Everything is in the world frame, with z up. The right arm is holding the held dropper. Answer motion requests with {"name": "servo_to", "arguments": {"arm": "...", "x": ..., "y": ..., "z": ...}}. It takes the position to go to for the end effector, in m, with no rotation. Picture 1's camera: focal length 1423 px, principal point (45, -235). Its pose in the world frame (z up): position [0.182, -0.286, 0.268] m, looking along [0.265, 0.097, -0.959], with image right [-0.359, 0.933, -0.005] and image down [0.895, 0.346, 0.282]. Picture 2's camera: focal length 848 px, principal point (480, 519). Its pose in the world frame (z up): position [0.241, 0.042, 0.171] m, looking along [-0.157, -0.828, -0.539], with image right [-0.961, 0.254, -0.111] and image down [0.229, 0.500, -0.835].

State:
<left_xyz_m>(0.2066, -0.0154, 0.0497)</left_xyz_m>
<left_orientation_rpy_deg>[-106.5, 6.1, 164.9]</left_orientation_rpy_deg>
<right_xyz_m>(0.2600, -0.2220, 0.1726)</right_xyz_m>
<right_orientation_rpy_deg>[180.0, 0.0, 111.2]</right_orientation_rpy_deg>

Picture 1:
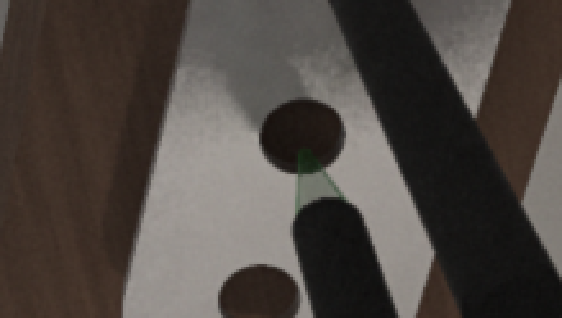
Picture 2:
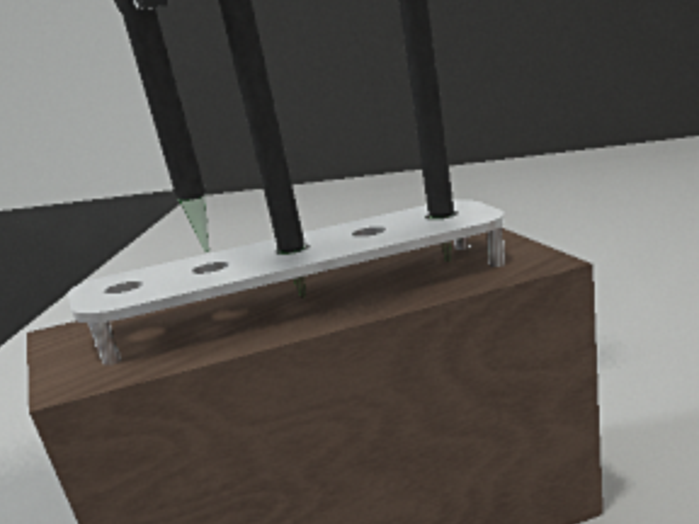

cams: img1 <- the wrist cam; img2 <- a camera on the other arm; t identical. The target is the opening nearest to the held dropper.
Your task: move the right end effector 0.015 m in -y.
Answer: {"name": "servo_to", "arguments": {"arm": "right", "x": 0.2600, "y": -0.2370, "z": 0.1726}}
